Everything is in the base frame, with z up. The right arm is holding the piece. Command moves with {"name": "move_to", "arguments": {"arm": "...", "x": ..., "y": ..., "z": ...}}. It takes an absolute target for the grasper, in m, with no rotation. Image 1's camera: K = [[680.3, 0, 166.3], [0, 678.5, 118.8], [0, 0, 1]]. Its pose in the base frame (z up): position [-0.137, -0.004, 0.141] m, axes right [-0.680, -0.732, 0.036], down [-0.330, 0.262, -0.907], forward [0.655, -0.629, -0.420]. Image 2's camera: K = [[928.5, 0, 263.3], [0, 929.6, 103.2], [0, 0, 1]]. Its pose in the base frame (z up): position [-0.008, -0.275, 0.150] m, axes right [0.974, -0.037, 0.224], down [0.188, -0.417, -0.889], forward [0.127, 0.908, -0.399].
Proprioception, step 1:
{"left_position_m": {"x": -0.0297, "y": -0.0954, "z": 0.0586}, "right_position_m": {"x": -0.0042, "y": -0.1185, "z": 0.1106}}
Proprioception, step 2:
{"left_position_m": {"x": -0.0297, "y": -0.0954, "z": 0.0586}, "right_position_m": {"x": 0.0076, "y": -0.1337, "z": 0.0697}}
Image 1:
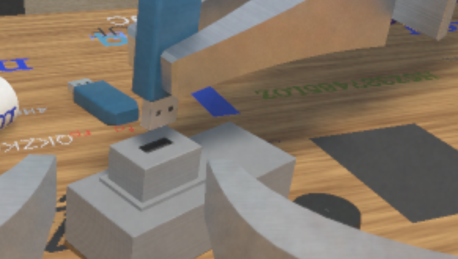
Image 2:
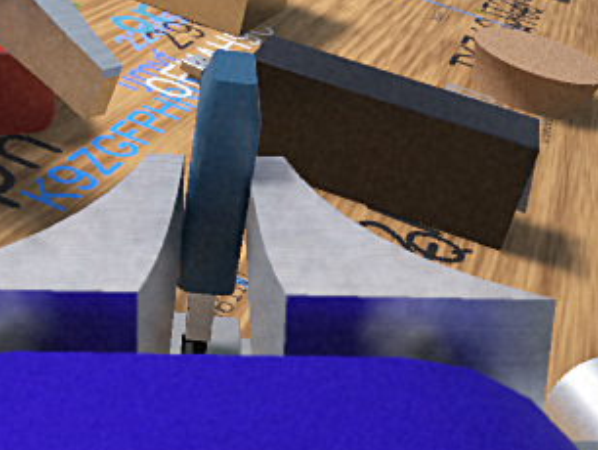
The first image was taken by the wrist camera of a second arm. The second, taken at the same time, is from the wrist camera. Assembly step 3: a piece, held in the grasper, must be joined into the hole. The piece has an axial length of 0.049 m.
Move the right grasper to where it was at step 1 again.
{"name": "move_to", "arguments": {"arm": "right", "x": -0.0042, "y": -0.1185, "z": 0.1106}}

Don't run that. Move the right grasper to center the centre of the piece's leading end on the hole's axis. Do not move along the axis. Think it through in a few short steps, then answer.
Now at {"x": 0.0076, "y": -0.1337, "z": 0.0697}
Move by {"x": 0.0001, "y": -0.0001, "z": 0.0000}
x: 0.0076 + 0.0001 = 0.0077
y: -0.1337 - 0.0001 = -0.1338
z: 0.0697 + 0.0000 = 0.0697
Answer: {"name": "move_to", "arguments": {"arm": "right", "x": 0.0077, "y": -0.1338, "z": 0.0697}}
